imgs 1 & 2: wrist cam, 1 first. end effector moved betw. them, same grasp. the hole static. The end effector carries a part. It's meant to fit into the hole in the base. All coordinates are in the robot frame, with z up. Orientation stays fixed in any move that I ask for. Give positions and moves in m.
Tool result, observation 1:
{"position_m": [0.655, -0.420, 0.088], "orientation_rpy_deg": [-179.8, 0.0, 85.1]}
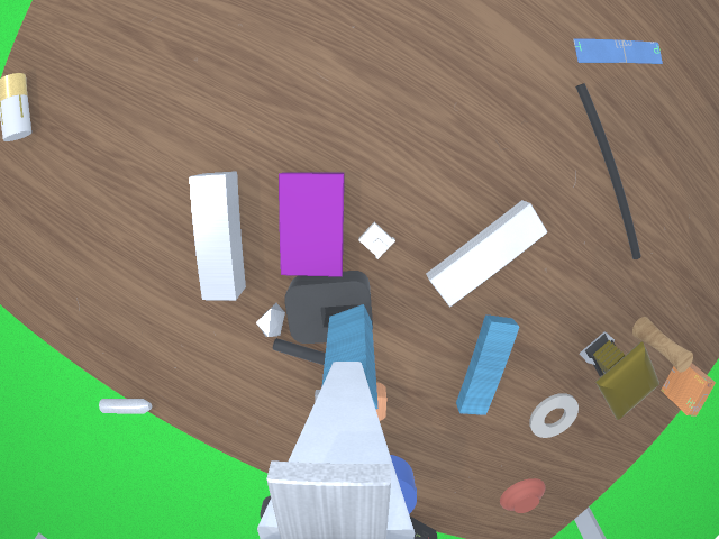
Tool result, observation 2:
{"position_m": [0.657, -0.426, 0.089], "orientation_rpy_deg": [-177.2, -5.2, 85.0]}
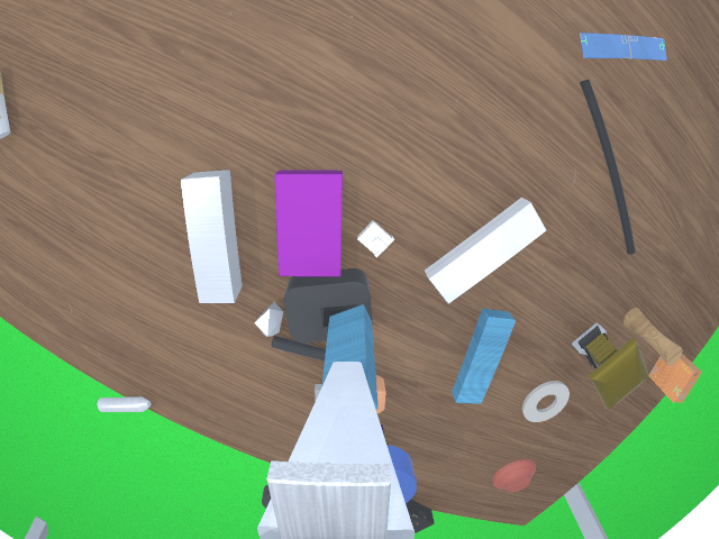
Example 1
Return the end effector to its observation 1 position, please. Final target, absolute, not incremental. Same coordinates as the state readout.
[0.655, -0.420, 0.088]
